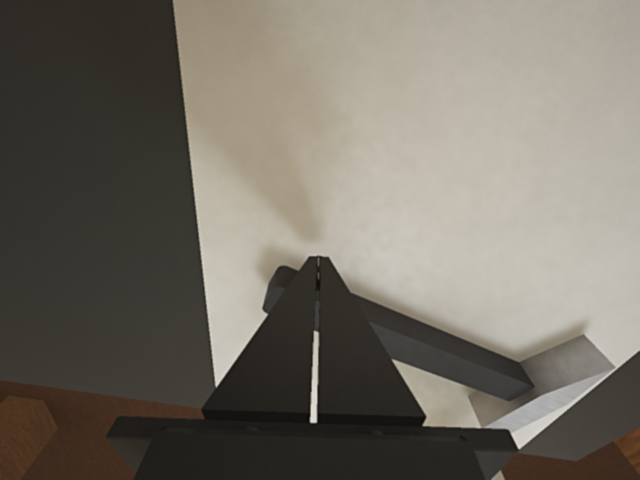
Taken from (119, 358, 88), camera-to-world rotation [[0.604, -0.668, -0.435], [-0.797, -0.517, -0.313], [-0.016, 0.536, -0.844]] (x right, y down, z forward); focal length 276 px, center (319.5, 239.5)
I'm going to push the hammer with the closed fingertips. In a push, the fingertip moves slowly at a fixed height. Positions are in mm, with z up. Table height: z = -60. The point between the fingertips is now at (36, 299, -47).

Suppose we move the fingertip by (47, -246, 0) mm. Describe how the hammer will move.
It slides, and turns clockwise by about 35° (seen from above).
